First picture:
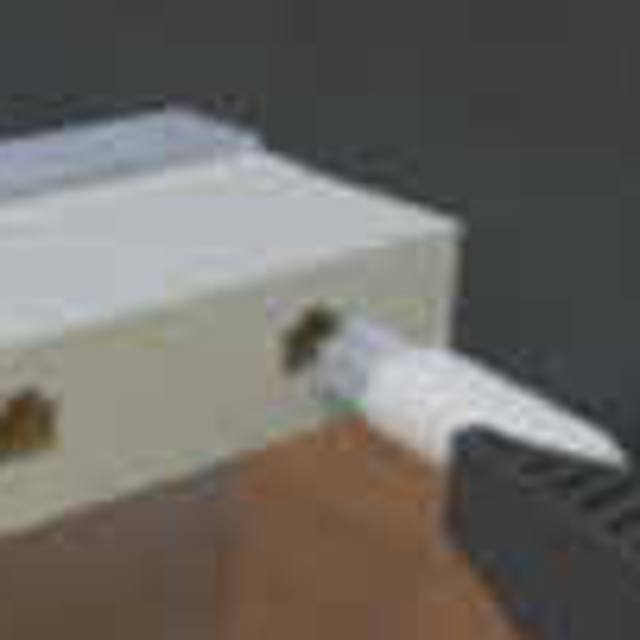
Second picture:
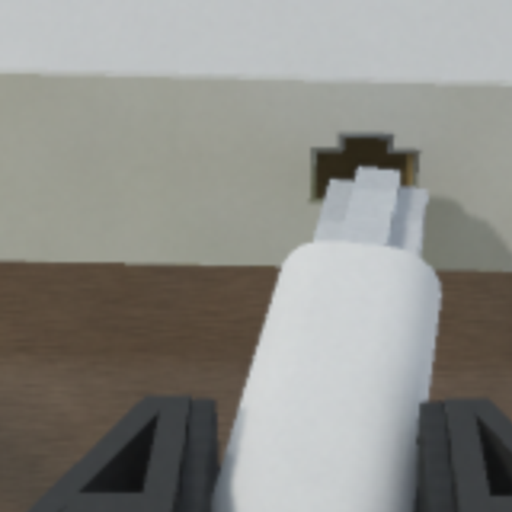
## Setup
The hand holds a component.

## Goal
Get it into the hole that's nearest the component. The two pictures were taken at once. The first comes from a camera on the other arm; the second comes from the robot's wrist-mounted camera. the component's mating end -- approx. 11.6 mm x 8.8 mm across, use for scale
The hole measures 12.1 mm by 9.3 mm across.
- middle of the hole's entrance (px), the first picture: (312, 345)
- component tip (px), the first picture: (348, 354)
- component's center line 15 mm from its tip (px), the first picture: (409, 389)
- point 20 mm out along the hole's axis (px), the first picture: (408, 384)
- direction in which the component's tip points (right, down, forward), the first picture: [-0.54, -0.24, 0.81]
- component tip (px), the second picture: (377, 205)
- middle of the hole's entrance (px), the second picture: (364, 176)
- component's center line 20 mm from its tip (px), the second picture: (354, 314)
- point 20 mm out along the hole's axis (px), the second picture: (368, 278)
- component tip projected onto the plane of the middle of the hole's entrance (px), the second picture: (376, 176)
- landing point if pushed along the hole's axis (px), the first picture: (319, 342)

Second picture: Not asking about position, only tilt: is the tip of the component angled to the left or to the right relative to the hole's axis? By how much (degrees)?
9 degrees right

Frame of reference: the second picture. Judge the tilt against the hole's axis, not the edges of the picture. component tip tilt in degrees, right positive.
9

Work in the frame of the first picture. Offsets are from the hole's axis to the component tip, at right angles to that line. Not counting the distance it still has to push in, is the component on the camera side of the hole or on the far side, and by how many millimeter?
On the far side, 1.3 mm.

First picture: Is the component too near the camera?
No
